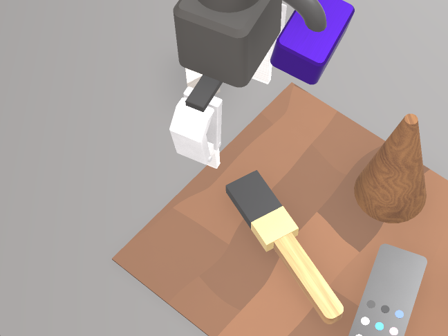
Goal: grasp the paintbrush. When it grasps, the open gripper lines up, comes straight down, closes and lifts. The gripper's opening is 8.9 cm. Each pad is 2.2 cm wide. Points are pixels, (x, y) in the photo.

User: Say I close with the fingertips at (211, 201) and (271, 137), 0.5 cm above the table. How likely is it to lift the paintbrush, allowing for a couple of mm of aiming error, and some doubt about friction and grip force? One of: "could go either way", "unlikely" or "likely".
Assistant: unlikely
